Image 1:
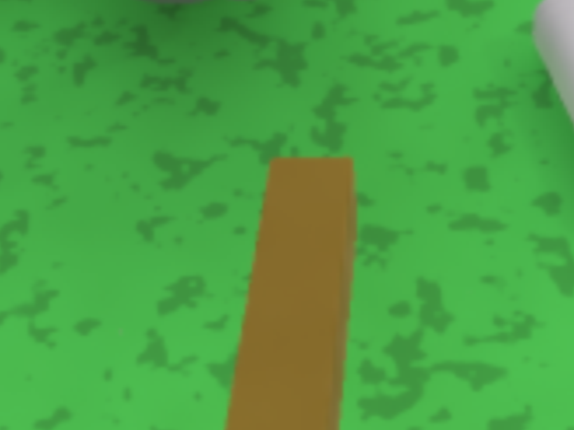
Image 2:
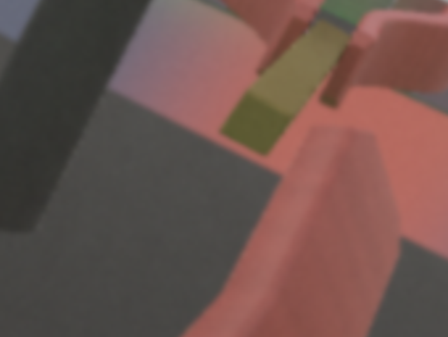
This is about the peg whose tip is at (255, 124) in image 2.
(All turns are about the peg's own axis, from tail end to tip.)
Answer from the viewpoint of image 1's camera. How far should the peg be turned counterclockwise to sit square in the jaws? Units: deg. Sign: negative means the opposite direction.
-5

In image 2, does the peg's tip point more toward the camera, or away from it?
toward
